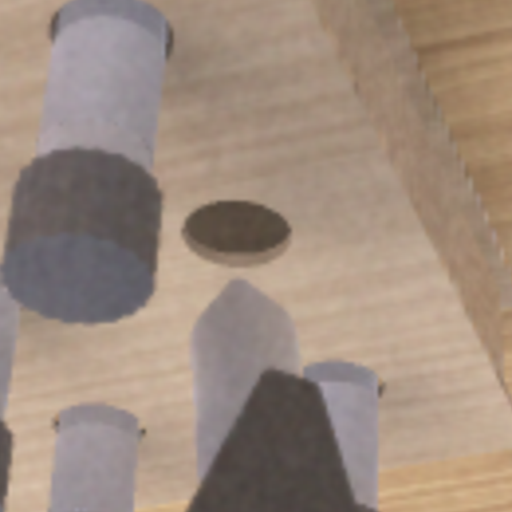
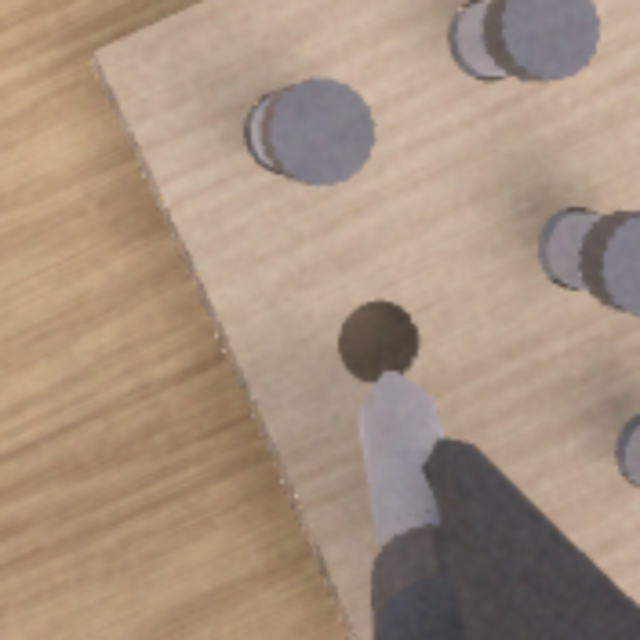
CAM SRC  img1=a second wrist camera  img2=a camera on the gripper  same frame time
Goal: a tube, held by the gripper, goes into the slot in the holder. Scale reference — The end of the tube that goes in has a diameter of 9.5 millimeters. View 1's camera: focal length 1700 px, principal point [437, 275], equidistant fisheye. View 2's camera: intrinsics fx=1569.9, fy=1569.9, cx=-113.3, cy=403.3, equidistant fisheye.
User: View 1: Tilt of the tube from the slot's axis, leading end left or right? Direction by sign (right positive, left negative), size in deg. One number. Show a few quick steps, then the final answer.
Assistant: Leading end at [238, 288]
10 mm back along its center line: [244, 349]
If it were straight, that would be at [233, 380]
The difference has a component of 9.7 px right
At about 11.3 px/mm, that's 9.7 / 11.3 = 0.9 mm
Its rear end leans asin(0.9 / 10) = 5° that way, so its leading end points left
So: -5
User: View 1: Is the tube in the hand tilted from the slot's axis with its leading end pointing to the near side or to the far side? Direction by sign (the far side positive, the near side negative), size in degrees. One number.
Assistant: 23
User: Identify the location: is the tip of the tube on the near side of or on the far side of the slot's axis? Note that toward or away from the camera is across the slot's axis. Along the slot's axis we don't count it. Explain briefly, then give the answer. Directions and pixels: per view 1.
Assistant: View 1: leading end at [238, 288], slot at [236, 234]
View 2: leading end at [390, 378], slot at [379, 342]
Let g be the gap along the axis, d the offset away from view 1's camera, and s the offset to the right in view 1
s ≈ 0.5 mm
In view 1 it looks 5.0 mm out along the axis: 0.79 g + 0.61 d = 5.0
In view 2 it looks 3.0 mm across the axis (down is positive): -0.85 d + 0.53 s = 3.0
Solving: g = 8.8 mm, d = -3.2 mm
So: near side
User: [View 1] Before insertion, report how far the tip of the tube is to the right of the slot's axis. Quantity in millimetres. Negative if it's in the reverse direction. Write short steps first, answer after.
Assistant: Leading end at [238, 288], slot at [236, 234]
Gap along the axis ≈ 8.7 mm
Pushed straight in, it lands at [243, 214]
Its miss has a component of 5.1 px right
Scale that way ≈ 10.37 px/mm
Offset = 5.1 / 10.37 = 0.5 mm
So: 0.5
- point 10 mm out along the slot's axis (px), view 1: [231, 319]
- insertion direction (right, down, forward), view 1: [-0.02, -0.81, 0.59]
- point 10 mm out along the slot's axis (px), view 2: [396, 353]
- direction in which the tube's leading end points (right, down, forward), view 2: [0.16, -0.54, 0.83]
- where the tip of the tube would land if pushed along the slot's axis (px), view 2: [375, 367]
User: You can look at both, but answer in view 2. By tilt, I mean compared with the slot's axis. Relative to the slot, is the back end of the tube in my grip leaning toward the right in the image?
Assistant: No
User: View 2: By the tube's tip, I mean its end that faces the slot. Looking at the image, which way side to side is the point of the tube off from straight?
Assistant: Right
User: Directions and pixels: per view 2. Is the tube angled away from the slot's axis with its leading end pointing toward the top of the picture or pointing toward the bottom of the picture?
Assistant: up
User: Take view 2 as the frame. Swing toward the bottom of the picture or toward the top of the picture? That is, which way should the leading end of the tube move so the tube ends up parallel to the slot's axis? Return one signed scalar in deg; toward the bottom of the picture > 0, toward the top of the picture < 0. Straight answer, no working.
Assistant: 23
